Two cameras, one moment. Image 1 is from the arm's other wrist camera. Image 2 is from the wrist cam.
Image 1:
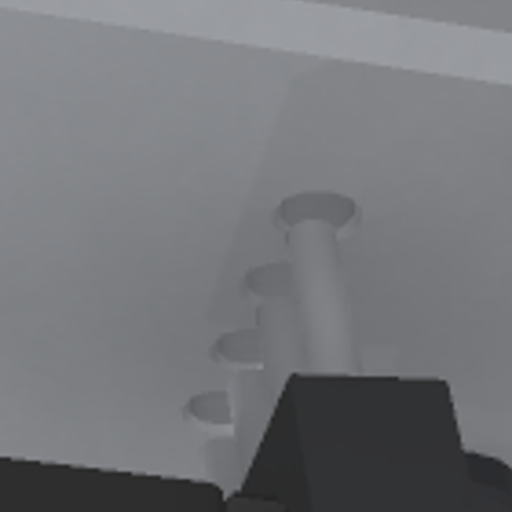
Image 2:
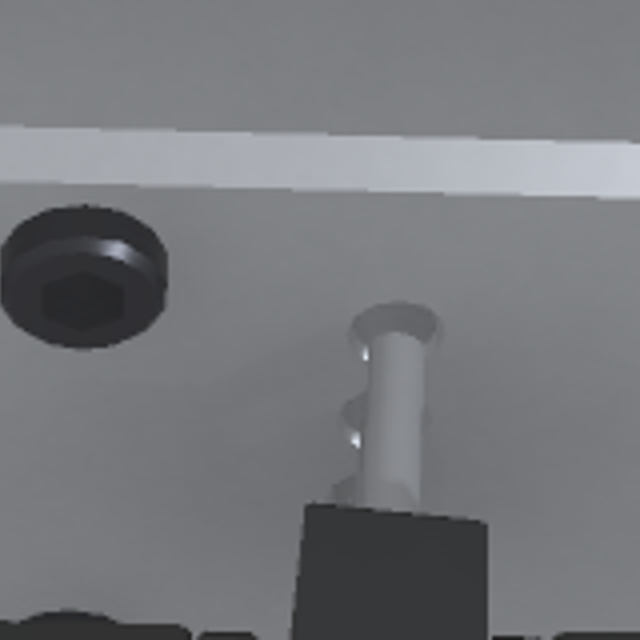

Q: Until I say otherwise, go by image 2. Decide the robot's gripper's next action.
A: Swing the held connector's rear end 6° right and 3° toward the camera, pivoting on its leading end. Move the held connector 0.08 cm away from the camera. Then push it straight in.
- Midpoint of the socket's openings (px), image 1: (267, 319)
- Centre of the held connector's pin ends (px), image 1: (264, 346)
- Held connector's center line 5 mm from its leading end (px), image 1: (282, 453)
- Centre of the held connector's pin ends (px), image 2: (379, 465)
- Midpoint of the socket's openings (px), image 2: (377, 460)
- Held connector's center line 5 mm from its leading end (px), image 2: (374, 583)
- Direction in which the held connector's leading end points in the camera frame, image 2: [0.11, -0.66, 0.75]
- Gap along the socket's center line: 0.08 cm
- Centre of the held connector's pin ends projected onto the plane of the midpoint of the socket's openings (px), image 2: (378, 447)
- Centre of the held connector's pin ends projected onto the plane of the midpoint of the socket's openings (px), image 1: (263, 330)

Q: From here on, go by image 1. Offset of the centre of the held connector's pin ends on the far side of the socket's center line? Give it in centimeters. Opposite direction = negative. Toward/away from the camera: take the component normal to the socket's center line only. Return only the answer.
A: 0.08
